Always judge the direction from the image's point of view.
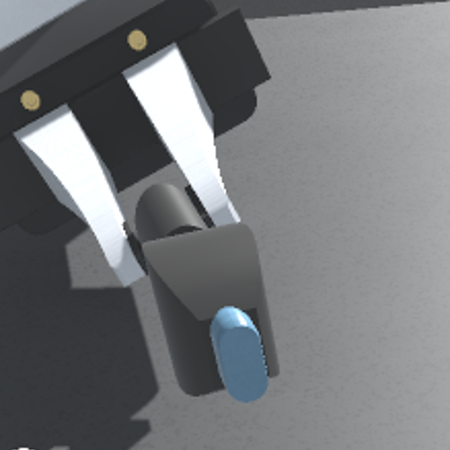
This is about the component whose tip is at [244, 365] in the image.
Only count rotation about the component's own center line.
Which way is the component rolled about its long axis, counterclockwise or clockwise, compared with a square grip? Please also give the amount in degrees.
18° clockwise
